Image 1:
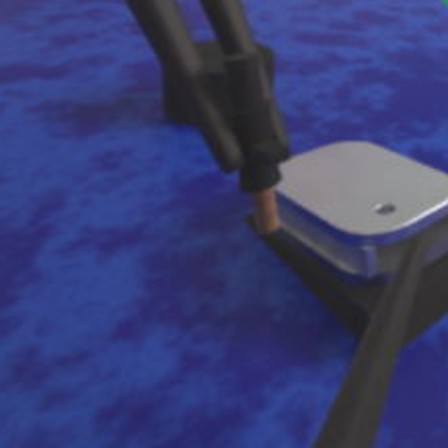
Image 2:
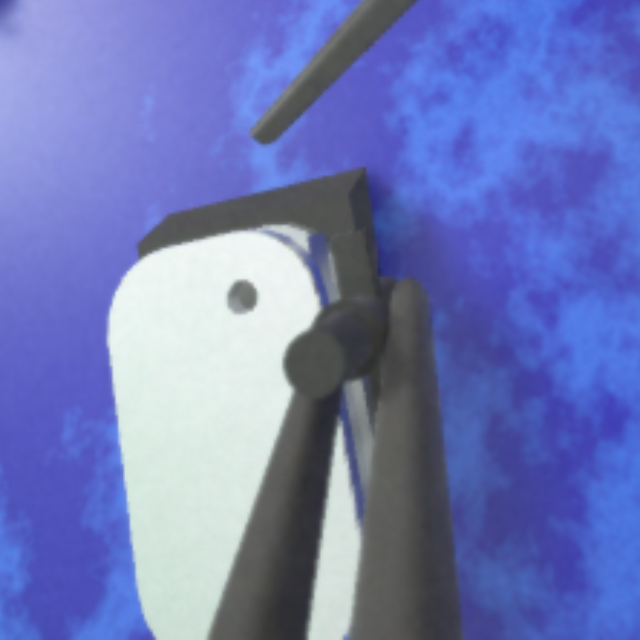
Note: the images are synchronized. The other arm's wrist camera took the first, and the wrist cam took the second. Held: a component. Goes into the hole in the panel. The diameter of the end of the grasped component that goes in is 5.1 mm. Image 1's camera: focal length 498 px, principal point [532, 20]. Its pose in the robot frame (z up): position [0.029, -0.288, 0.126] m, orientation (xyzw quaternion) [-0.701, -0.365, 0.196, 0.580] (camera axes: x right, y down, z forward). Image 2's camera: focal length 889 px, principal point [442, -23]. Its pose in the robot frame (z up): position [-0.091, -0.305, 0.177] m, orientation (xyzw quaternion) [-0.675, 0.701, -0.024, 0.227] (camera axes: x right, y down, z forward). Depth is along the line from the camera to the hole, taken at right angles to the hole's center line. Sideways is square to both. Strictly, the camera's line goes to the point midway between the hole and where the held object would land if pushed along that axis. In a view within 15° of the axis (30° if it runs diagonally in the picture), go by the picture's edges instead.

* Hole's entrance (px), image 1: [385, 209]
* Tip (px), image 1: [268, 228]
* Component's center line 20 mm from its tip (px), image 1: [256, 156]
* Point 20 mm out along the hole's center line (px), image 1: [383, 146]
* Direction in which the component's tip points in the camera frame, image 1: [0.04, 0.98, 0.19]
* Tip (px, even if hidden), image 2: [405, 296]
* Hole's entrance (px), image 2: [241, 297]
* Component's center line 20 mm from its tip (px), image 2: [372, 320]
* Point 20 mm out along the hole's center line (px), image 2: [181, 317]
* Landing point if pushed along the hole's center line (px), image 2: [417, 290]
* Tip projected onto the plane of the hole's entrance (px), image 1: [270, 254]

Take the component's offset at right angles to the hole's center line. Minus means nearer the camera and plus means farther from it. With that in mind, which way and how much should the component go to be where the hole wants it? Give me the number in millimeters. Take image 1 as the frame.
+12 mm

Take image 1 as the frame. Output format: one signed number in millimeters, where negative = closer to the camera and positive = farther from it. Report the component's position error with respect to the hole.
-12

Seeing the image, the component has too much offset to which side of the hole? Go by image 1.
The left

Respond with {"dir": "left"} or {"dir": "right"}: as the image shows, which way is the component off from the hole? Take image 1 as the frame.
{"dir": "left"}

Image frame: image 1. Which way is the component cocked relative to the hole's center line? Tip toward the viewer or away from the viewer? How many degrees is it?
1 degree away

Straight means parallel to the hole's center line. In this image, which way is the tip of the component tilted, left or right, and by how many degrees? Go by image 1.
Right, 4 degrees

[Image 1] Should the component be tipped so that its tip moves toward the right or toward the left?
Its tip should move toward the left.

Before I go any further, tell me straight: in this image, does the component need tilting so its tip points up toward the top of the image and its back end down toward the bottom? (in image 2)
No

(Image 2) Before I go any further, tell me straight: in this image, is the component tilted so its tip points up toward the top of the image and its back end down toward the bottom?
Yes
